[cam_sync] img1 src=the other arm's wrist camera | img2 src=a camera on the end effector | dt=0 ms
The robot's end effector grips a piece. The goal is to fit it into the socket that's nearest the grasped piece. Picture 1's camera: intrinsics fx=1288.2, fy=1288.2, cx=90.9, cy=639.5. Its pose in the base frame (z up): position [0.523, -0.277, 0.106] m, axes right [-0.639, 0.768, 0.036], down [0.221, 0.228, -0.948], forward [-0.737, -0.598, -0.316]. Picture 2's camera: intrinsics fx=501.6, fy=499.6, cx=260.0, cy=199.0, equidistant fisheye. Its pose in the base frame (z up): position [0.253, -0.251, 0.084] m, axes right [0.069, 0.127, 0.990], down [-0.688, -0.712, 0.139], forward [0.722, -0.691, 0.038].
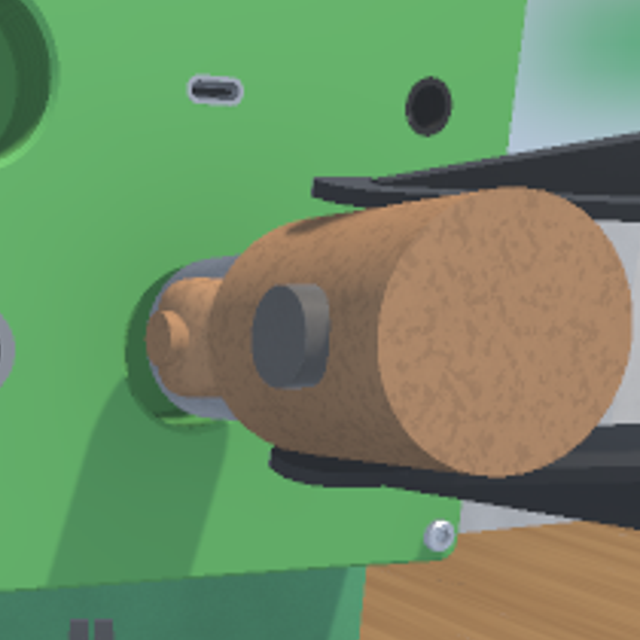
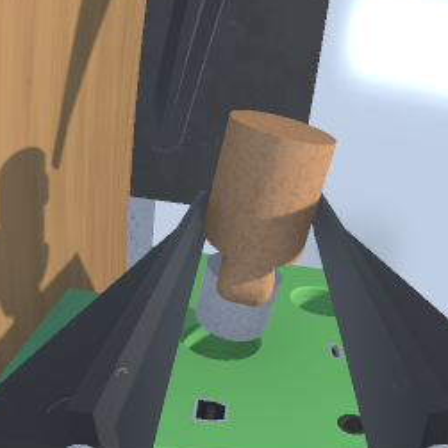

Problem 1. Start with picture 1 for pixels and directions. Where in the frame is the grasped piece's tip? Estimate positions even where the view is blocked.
(211, 339)
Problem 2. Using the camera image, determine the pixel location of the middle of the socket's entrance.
(199, 350)
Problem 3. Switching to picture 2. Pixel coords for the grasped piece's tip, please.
(230, 320)
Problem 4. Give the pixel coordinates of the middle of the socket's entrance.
(220, 337)
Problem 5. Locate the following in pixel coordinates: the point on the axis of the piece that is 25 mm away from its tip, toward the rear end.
(247, 257)
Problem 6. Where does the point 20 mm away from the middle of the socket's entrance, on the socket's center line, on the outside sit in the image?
(227, 286)
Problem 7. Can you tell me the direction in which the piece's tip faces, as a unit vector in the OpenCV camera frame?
[-0.25, 0.92, 0.31]
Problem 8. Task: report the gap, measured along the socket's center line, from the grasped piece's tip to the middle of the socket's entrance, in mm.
6.8
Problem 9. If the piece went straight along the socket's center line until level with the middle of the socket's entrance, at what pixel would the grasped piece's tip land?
(228, 336)
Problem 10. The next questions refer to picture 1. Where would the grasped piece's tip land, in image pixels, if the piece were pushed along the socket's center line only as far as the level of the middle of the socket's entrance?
(193, 335)
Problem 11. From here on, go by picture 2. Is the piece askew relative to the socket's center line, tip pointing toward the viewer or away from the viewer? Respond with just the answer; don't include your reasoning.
away
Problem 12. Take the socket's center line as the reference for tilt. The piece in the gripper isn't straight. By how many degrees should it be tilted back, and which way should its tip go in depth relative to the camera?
3°, tip toward the camera
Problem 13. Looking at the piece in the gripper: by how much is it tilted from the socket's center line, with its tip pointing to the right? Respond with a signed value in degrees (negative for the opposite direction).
-6
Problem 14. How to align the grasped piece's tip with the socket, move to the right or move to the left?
left
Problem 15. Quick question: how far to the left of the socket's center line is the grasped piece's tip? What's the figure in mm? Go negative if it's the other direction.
-2.5
